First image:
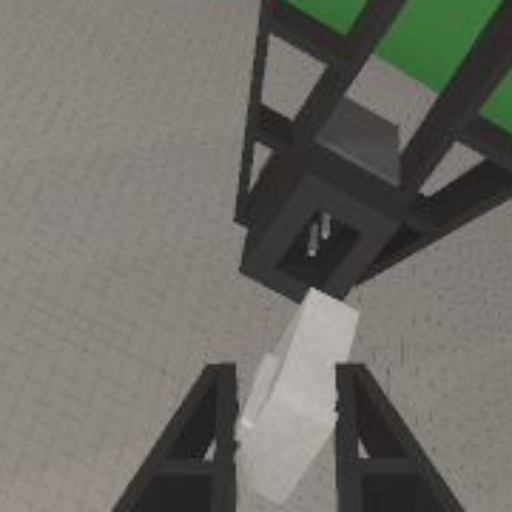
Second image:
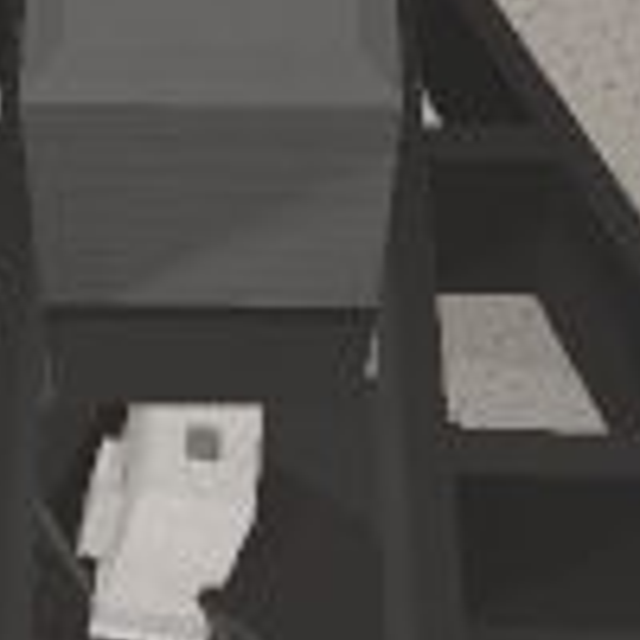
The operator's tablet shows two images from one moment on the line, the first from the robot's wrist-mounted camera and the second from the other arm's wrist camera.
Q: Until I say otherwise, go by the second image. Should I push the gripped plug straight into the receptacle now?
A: No. Swing the gripped plug's tail end 8.0° right, pivoting on its leading end. Turn it 5.5° clockwise, as seen from its tail end. Shift the gripped plug 0.002 m away from the camera. Then slide it straight in.
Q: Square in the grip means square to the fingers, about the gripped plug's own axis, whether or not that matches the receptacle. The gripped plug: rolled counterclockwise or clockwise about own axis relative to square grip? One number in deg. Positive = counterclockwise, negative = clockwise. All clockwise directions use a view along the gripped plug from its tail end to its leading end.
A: -25.8
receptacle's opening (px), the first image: (317, 251)
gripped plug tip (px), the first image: (316, 329)
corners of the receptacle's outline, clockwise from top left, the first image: (316, 208), (363, 234), (319, 292), (273, 268)
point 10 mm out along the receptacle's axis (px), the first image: (313, 301)
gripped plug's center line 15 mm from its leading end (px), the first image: (287, 420)
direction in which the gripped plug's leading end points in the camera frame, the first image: [0.23, -0.47, 0.85]
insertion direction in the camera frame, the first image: [0.10, -0.53, 0.84]
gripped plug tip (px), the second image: (206, 412)
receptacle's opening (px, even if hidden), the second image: (209, 225)
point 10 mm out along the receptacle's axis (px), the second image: (209, 321)
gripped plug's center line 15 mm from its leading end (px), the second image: (167, 516)
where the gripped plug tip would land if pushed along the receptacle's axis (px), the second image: (207, 259)
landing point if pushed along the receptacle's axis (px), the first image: (324, 241)
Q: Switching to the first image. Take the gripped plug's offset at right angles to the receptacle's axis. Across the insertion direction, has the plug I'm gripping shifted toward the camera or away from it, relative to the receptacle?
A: It has shifted toward the camera.
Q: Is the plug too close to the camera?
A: Yes.
